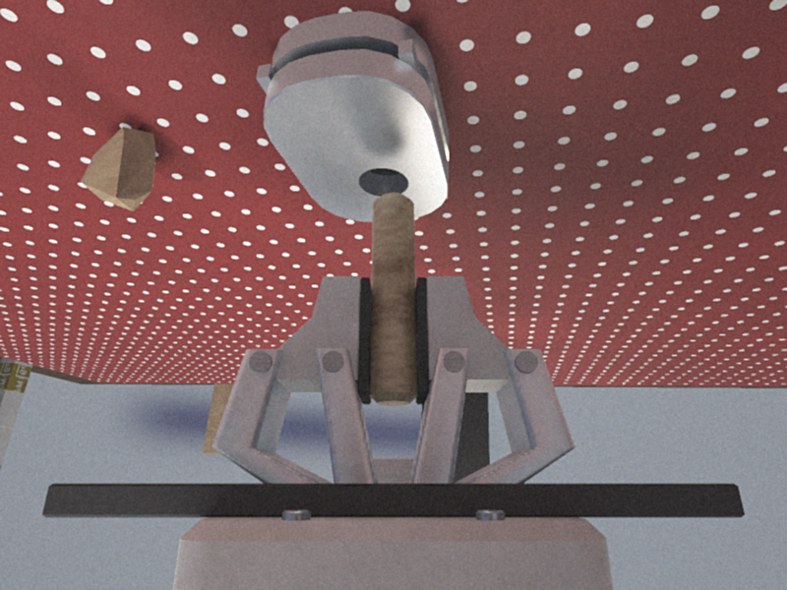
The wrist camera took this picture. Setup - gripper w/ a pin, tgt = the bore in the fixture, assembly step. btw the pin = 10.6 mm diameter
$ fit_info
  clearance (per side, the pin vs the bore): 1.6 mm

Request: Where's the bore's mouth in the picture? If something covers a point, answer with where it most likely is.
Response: [383, 183]
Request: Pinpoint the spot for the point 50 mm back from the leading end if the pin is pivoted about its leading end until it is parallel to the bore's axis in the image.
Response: [383, 395]
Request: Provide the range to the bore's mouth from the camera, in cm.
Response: 13.9 cm
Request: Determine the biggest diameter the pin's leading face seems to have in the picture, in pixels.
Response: 28 px
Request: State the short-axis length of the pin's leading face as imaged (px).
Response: 15 px
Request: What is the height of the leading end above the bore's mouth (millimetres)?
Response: 9 mm
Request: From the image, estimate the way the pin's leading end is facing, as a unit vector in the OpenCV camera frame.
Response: [0.00, -0.93, 0.36]
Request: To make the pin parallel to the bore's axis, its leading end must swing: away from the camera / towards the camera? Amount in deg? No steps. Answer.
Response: 0 deg
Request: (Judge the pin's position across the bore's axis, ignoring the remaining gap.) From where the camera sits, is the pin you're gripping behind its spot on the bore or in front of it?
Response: In front
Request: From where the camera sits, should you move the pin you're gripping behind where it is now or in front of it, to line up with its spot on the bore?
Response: Behind
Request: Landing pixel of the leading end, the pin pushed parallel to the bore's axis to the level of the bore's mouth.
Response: [394, 172]
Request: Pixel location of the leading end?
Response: [393, 200]
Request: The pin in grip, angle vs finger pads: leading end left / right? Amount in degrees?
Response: 0 deg
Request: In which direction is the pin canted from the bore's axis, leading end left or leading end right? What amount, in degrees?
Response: Left, 3 deg
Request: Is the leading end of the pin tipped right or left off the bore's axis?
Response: Left
